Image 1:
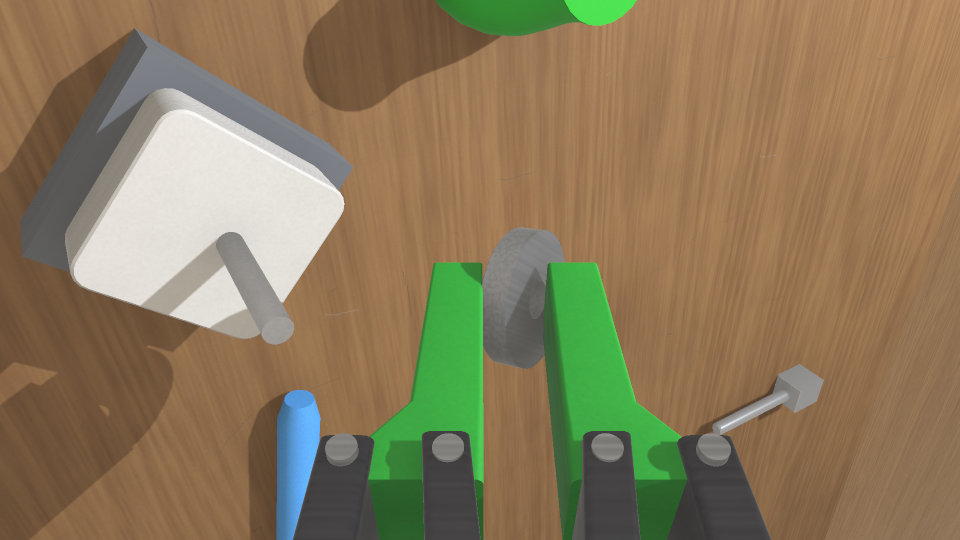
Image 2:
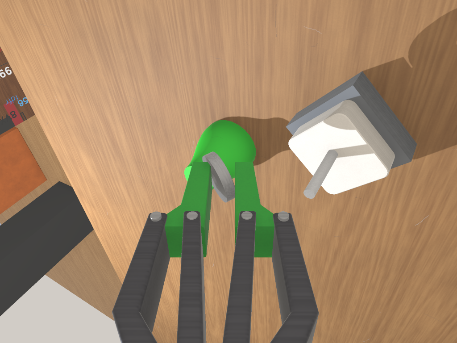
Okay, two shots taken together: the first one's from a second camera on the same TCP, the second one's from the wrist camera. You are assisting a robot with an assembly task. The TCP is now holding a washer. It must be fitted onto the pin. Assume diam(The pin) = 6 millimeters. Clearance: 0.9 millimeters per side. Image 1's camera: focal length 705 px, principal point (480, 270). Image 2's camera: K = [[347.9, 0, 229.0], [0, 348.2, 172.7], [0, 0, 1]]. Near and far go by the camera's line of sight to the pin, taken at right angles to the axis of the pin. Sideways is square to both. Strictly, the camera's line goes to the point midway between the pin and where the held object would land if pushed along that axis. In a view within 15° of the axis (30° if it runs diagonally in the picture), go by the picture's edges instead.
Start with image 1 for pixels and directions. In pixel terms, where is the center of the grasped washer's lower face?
(511, 295)

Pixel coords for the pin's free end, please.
(278, 330)

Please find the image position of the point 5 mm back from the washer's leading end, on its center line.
(534, 299)

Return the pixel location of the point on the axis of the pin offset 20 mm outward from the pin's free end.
(314, 395)

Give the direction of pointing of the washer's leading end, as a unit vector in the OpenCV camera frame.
[-0.87, -0.14, 0.48]

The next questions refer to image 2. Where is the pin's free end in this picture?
(309, 194)

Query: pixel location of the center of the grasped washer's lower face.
(223, 174)

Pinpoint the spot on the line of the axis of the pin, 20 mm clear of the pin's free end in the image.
(293, 221)

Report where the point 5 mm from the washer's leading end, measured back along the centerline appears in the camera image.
(215, 178)

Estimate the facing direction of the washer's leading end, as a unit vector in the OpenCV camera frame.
[0.87, -0.44, 0.23]

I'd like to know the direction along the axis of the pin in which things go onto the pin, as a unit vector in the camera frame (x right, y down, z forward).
[0.51, -0.60, 0.62]

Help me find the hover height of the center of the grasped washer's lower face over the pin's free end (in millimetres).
11 mm

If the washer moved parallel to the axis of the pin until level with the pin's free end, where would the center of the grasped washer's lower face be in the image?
(233, 163)

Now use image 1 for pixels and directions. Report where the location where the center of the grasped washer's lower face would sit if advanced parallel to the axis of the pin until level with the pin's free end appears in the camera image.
(485, 270)

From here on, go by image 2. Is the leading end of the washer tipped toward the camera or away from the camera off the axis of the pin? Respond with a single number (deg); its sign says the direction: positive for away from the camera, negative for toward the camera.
-21

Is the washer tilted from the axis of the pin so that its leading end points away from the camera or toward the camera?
toward

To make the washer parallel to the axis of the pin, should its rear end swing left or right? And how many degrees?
right, 25°

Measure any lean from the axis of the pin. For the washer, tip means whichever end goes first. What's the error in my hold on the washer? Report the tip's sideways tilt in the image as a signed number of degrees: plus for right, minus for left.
25°

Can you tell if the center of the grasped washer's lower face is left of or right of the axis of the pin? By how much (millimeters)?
left, 42 mm

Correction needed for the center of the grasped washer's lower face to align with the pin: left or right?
right
